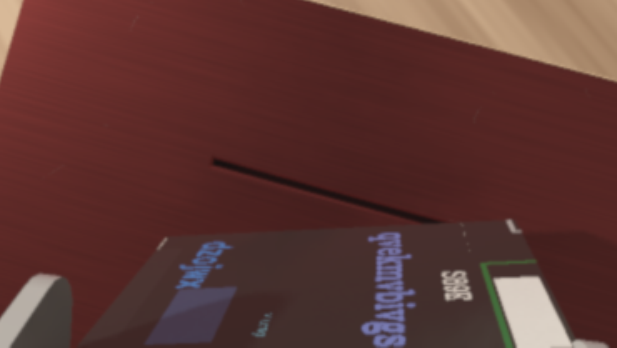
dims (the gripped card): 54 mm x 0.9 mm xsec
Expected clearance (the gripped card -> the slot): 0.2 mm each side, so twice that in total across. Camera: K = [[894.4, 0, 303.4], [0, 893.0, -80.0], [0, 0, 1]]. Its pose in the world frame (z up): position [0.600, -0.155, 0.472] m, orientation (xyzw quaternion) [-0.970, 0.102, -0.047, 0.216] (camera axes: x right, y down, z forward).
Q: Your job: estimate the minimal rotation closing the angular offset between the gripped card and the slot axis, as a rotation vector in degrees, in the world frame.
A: [-2, 4, 1]
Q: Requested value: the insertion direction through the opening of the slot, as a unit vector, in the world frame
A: [0.16, 0.30, -0.94]
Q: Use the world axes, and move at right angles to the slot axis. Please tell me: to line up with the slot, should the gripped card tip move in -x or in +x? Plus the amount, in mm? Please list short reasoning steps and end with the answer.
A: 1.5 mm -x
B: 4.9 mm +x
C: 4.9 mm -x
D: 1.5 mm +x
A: Move right ≈ 4.8 mm, along [0.97, -0.23, 0.09]
Move down in the image ≈ -1.4 mm, along [-0.19, -0.92, -0.33]
x: 4.8 × 0.97 + -1.4 × -0.19 = 4.9 mm
Answer: B
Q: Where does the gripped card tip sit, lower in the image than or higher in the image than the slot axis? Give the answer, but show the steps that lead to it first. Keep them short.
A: Tip at (338, 231), slot at (367, 205)
Gap along the axis ≈ 12.3 mm
Pushed straight in, it lands at (338, 213)
Its miss has a component of 8.6 px down in the image
Scale that way ≈ 6.09 px/mm
Offset = 8.6 / 6.09 = 1.4 mm
Answer: Lower
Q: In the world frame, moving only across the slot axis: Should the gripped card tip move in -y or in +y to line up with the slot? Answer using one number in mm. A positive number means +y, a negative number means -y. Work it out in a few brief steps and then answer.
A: Move right ≈ 4.8 mm, along [0.97, -0.23, 0.09]
Move down in the image ≈ -1.4 mm, along [-0.19, -0.92, -0.33]
y: 4.8 × -0.23 + -1.4 × -0.92 = 0.2 mm
Answer: 0.2
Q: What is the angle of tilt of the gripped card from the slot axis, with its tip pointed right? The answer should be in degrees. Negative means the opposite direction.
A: 3
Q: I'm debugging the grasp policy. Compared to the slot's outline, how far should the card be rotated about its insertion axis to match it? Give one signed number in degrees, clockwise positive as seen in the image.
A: 19°
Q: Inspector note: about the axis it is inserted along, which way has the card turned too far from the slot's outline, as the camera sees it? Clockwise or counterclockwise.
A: counterclockwise
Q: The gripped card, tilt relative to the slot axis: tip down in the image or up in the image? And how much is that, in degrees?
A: Up, 3°
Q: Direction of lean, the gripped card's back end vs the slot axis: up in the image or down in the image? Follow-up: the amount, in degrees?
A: Down, 3°
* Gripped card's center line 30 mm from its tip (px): (325, 302)
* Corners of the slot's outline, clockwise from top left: (219, 160), (519, 243), (518, 251), (217, 167)
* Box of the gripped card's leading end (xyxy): [176, 219, 506, 241]
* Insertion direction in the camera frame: [0.04, 0.11, 0.99]
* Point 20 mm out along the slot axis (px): (371, 233)
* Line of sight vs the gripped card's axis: 16°
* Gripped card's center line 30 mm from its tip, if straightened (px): (338, 289)
